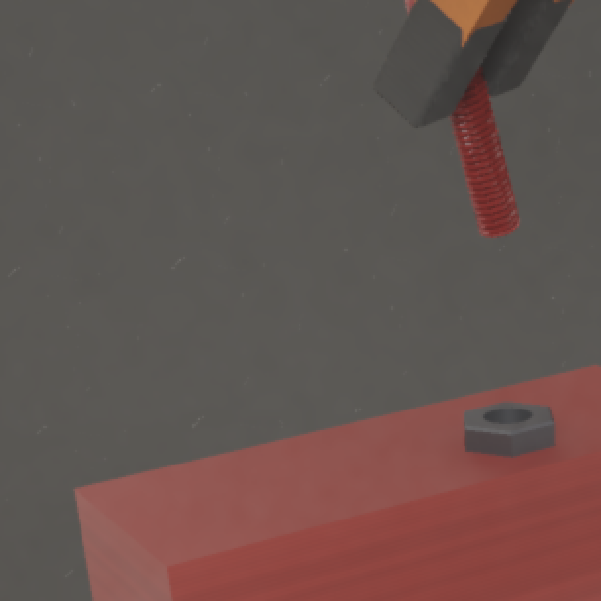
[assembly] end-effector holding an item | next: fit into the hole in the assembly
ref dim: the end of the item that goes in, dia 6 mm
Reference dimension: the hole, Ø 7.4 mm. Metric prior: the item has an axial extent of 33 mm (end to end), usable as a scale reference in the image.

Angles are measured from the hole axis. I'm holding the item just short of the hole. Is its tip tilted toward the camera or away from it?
Away from the camera.

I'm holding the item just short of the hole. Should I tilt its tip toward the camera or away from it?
Toward the camera.

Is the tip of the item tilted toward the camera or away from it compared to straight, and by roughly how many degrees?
Away from the camera, 14°

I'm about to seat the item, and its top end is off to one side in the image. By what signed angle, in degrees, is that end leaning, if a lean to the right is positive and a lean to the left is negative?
-11°

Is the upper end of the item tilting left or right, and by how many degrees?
Left, 11 degrees

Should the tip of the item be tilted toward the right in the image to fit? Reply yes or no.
no
